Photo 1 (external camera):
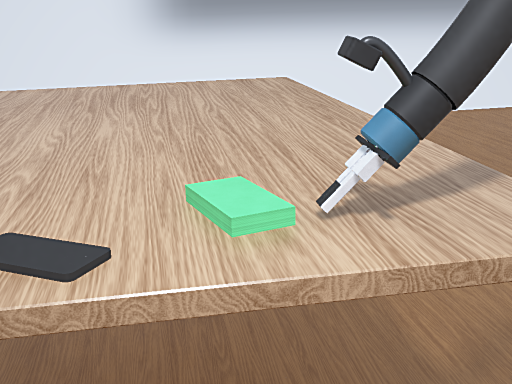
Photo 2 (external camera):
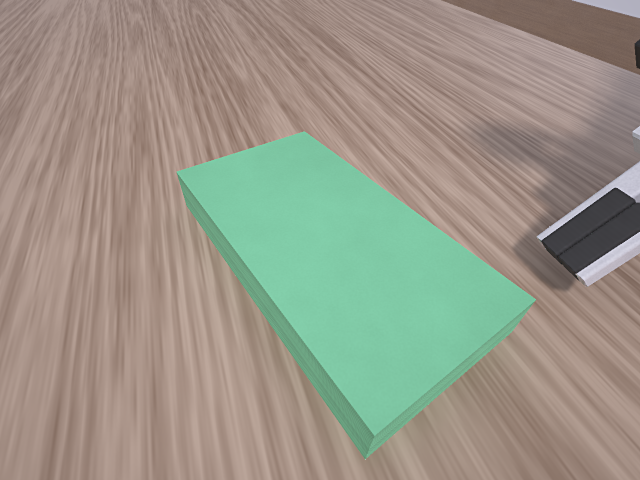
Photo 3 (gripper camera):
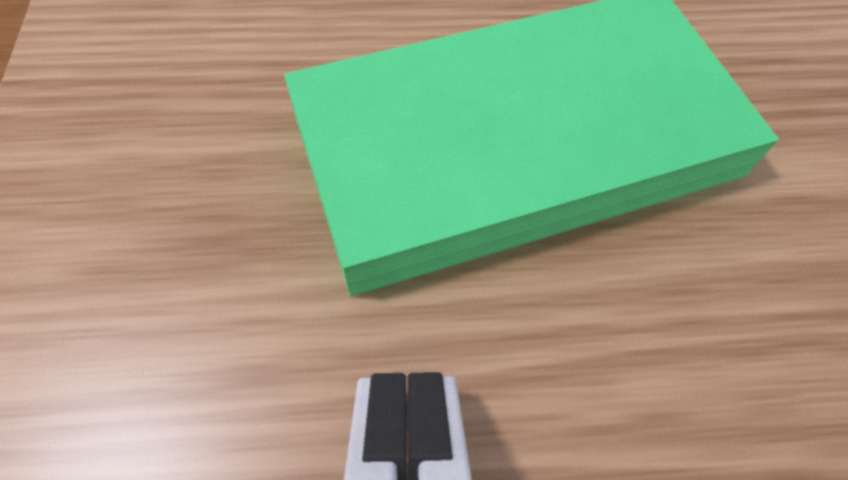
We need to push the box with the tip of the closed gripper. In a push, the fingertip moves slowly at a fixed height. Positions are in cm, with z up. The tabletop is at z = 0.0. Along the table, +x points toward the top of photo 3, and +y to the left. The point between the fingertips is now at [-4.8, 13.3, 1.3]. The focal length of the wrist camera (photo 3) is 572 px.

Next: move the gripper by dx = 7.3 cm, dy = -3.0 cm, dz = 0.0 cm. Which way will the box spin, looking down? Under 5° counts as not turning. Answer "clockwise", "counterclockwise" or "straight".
clockwise

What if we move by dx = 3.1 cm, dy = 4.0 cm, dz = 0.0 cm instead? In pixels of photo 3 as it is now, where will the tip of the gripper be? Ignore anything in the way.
[273, 290]
